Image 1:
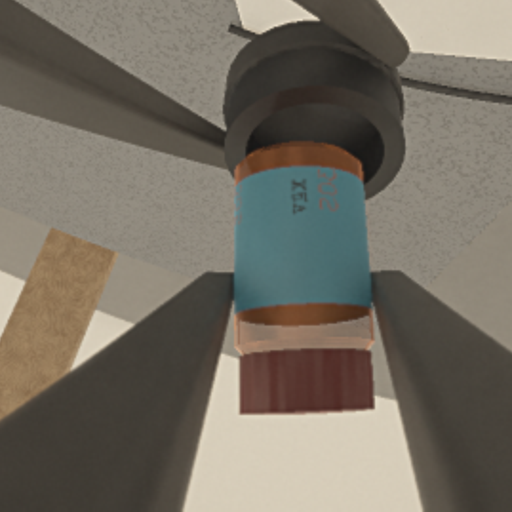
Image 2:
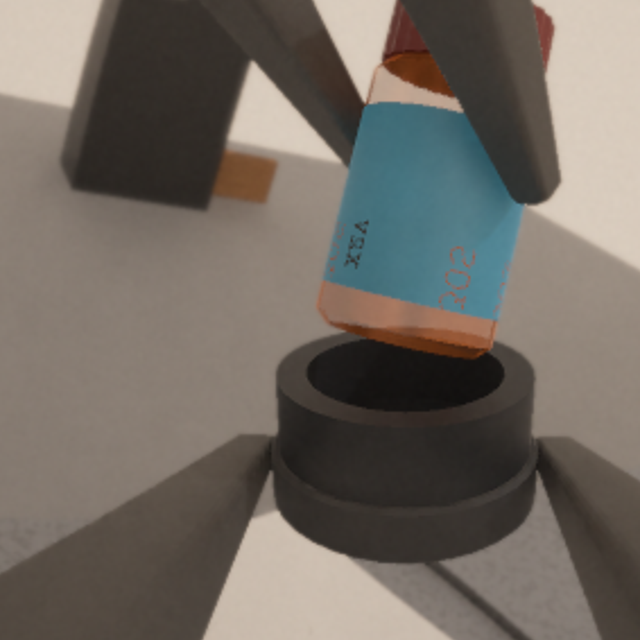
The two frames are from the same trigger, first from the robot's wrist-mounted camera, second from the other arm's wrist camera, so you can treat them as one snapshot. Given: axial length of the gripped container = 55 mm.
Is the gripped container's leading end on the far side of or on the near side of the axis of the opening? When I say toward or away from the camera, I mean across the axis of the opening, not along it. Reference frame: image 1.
near side

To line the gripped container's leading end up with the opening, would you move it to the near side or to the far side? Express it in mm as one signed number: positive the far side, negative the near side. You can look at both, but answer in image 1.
5.3

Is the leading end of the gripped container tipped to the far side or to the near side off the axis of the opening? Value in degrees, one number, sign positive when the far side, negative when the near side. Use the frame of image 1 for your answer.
-20.4
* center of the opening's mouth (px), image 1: [315, 155]
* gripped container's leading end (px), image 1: [298, 164]
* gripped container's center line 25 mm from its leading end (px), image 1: [302, 272]
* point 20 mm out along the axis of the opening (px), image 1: [316, 220]
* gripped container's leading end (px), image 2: [400, 339]
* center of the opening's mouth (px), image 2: [405, 369]
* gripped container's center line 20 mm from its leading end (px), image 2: [429, 217]
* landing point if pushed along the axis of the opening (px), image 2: [400, 384]
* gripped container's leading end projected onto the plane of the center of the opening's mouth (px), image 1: [298, 140]

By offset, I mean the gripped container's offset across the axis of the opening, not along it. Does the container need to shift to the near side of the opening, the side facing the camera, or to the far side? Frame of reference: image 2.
far

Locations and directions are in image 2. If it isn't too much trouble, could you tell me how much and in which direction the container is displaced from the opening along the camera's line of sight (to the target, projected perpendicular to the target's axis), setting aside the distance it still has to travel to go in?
6.6 mm toward the camera

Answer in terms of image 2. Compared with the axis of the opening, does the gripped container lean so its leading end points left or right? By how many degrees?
12.9 degrees left

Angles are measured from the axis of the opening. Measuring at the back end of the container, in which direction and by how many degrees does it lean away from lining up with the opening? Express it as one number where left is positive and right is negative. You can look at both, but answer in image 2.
-12.9°
